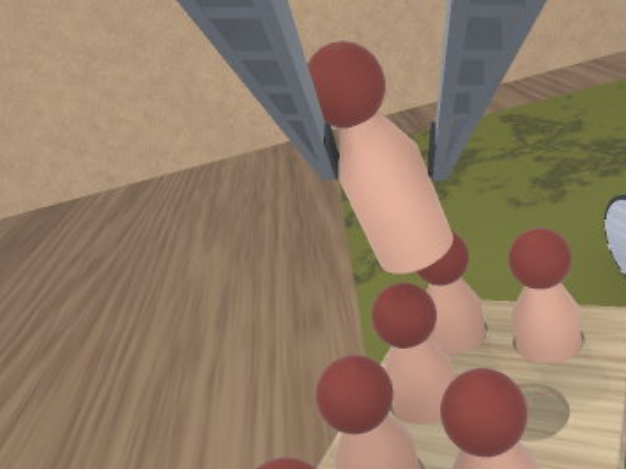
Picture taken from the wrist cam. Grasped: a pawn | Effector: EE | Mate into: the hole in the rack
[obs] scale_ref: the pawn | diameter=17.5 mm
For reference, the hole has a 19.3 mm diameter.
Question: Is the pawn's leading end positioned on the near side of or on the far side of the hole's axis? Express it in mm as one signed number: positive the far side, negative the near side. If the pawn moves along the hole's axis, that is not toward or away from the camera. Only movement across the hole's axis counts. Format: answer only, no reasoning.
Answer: 10.9
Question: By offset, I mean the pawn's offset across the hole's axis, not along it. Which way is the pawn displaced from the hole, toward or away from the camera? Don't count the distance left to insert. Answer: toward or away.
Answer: away
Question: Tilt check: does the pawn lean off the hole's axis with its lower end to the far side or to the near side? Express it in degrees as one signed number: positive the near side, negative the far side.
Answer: -3
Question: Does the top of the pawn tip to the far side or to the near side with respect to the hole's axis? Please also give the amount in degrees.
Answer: 3 deg to the near side
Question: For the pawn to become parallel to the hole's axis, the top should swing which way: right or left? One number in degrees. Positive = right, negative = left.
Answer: 9
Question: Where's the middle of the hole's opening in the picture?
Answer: [528, 410]
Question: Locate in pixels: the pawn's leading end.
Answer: [416, 250]
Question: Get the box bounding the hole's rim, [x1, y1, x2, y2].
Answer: [488, 382, 569, 441]
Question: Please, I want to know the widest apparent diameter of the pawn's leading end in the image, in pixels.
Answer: 74
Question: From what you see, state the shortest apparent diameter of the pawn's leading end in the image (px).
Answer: 36
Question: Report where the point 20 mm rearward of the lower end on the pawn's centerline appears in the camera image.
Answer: [382, 173]
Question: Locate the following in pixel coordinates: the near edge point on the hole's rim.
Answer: [536, 440]
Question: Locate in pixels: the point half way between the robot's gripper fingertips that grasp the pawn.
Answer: [384, 170]
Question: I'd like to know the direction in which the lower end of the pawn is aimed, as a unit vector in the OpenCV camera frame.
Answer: [0.37, 0.78, 0.50]
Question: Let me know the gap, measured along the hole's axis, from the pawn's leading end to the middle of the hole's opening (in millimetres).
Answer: 42.4
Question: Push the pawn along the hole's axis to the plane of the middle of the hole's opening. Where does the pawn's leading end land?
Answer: [448, 391]
